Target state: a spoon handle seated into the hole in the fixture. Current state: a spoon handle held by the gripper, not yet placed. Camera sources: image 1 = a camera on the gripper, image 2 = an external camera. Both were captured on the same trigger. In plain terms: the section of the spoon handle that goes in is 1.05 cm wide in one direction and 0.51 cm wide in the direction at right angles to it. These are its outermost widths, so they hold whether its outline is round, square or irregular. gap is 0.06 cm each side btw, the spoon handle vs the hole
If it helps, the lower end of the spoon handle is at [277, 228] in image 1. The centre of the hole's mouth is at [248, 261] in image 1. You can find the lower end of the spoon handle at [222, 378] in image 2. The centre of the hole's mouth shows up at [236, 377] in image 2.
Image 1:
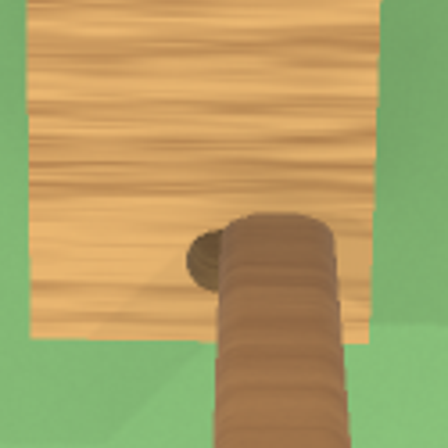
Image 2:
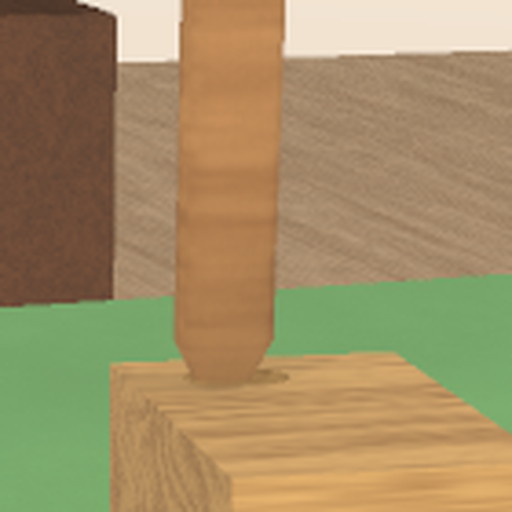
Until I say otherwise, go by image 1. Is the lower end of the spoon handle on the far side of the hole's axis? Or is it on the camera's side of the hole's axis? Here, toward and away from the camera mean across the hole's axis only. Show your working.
Image 1: leading end at [277, 228], hole at [248, 261]
Image 2: leading end at [222, 378], hole at [236, 377]
Let g be the gap along the axis, d the offset away from image 1's camera, and s the offset to the right in image 1
s ≈ 2.7 mm
In image 1 it looks -3.1 mm out along the axis: 0.35 g + 0.94 d - 0.01 s = -3.1
In image 2 it looks -0.1 mm out along the axis: 0.97 g + 0.23 d - 0.08 s = -0.1
Solving: g = 1.0 mm, d = -3.6 mm
Answer: camera's side
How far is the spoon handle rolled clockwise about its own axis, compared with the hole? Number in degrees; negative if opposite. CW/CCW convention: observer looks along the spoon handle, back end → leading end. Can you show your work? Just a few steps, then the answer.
Across its leading end, its midline runs from [243, 228] to [311, 229]
Matched to the hole, that would run from [243, 228] to [311, 229]
So it's rolled about 0°
Answer: 0
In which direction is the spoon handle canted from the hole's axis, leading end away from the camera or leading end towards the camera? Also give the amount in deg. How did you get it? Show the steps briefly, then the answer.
If it were straight, the spoon handle would be seen about 20° from end-on
It's seen about 20° from end-on
Its back end leans 20 - 20 = 0°
Answer: 0°
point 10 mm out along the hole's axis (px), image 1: [248, 300]
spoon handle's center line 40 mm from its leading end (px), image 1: [281, 399]
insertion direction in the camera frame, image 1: [0.02, -0.35, 0.94]
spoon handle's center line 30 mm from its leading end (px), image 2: [231, 75]
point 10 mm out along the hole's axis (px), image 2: [239, 281]
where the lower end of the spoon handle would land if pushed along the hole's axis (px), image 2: [222, 387]
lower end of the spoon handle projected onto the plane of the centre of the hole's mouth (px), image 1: [277, 225]
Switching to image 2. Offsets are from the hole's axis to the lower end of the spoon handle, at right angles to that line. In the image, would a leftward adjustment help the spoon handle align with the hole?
No
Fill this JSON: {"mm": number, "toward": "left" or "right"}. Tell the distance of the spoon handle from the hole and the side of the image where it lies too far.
{"mm": 1.4, "toward": "left"}
